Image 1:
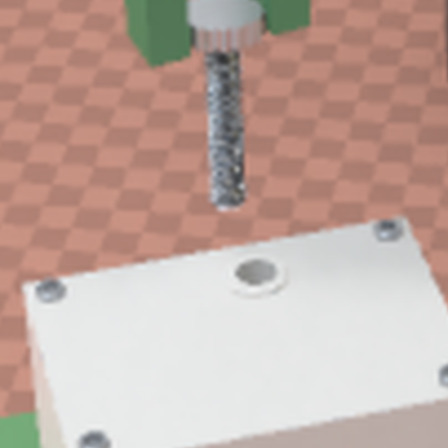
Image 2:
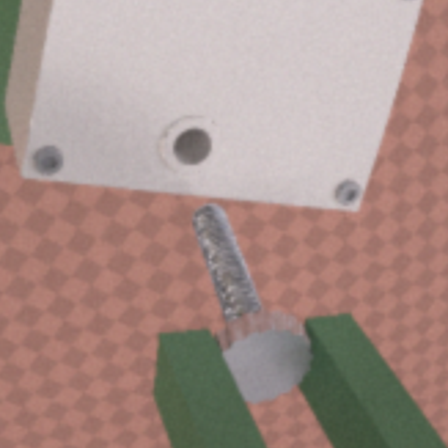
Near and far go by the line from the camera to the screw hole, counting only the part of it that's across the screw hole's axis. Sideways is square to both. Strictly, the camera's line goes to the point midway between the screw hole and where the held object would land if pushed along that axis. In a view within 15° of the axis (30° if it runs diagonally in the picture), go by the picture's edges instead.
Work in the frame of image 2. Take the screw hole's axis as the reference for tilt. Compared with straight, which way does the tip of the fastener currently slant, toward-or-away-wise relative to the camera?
Toward the camera
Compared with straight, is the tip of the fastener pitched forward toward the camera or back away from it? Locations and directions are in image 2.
The tip is pitched forward toward the camera.
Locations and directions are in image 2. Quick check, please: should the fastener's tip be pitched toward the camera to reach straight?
No
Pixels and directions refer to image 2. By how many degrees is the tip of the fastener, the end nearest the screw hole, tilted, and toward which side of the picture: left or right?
7° to the right
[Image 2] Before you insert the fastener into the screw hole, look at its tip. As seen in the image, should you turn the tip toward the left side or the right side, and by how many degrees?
The left side, 7 degrees
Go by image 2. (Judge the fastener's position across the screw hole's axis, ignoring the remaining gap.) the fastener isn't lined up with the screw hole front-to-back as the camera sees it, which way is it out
back, away from the camera
